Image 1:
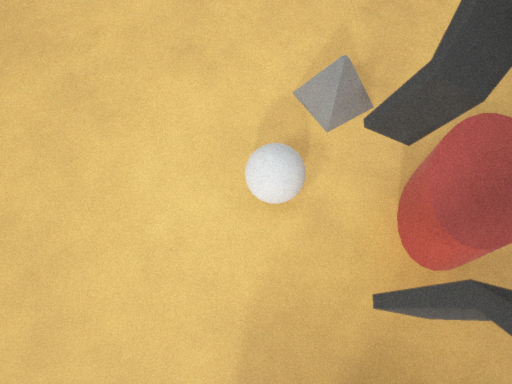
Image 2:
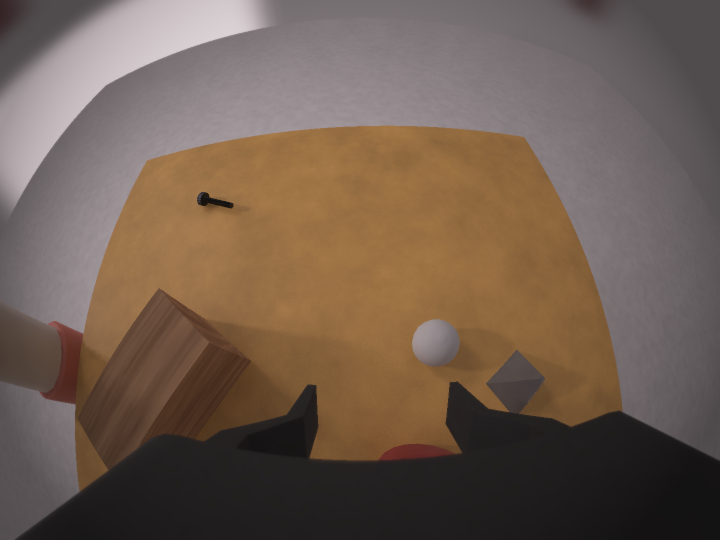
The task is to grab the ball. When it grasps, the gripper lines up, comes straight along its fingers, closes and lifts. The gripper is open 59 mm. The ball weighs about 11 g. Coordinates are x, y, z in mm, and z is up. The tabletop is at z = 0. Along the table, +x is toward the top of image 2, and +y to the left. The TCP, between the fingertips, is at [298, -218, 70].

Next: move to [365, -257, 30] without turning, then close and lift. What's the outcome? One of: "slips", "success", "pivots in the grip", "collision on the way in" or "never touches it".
never touches it

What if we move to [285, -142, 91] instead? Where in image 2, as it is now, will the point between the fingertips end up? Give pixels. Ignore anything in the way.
[200, 423]

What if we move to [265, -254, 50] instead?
[450, 461]

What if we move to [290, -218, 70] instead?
[383, 423]

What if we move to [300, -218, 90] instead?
[387, 402]
